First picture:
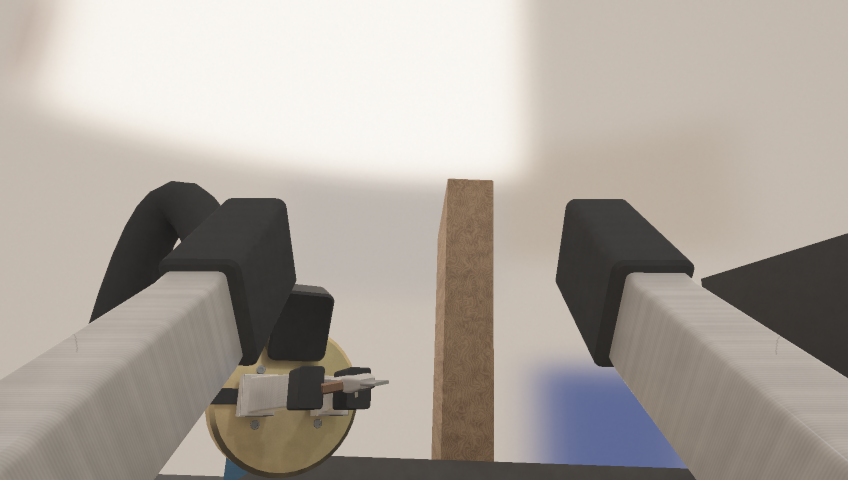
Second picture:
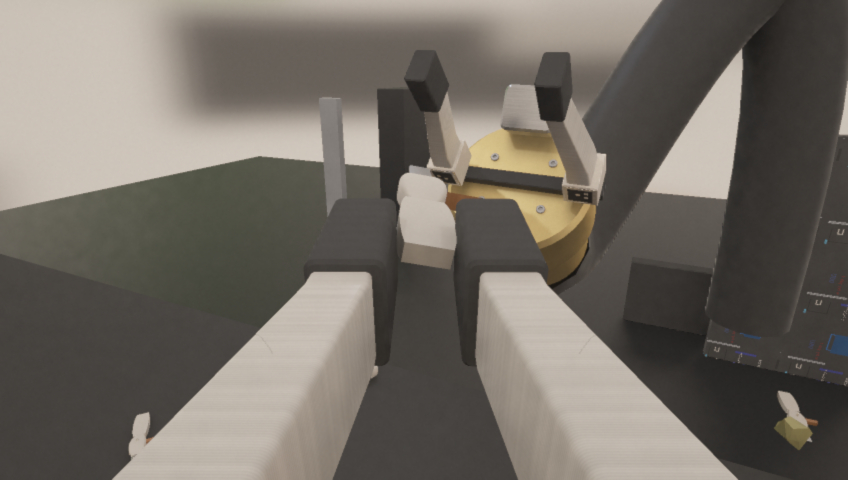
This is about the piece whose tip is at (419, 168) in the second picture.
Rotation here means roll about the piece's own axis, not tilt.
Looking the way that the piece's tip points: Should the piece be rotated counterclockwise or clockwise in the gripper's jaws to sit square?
Counterclockwise

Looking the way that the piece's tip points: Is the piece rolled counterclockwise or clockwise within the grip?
Clockwise

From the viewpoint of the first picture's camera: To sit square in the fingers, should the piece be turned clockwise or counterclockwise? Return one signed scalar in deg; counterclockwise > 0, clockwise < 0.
-11

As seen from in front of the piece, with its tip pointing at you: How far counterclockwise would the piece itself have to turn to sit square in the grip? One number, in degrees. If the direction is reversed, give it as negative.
-11
